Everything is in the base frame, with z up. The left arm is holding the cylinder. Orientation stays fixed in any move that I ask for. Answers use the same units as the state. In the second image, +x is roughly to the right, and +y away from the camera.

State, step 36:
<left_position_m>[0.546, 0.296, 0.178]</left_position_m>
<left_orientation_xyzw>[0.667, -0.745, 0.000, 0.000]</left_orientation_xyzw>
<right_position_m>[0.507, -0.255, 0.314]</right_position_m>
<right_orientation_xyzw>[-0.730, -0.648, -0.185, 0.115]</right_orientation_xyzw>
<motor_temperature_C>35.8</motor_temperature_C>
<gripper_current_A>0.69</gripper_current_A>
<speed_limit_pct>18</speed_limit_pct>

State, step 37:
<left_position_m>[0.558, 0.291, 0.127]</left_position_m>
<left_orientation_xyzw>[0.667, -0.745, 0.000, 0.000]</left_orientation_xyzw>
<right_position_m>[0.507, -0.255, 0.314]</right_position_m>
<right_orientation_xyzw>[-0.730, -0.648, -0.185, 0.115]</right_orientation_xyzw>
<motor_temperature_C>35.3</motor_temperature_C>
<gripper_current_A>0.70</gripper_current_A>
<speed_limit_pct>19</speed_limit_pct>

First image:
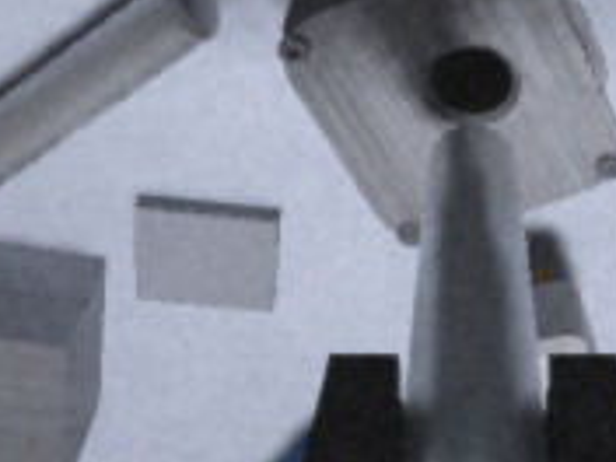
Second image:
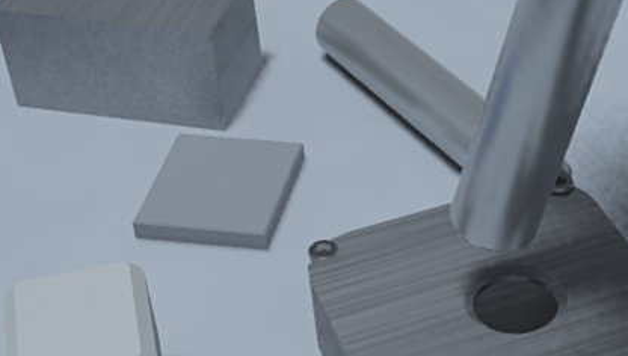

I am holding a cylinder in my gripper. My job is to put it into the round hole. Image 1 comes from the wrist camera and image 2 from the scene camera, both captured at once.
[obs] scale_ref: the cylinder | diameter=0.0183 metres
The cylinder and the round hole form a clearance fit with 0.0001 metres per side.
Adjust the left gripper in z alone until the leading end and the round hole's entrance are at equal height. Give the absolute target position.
[0.558, 0.291, 0.107]
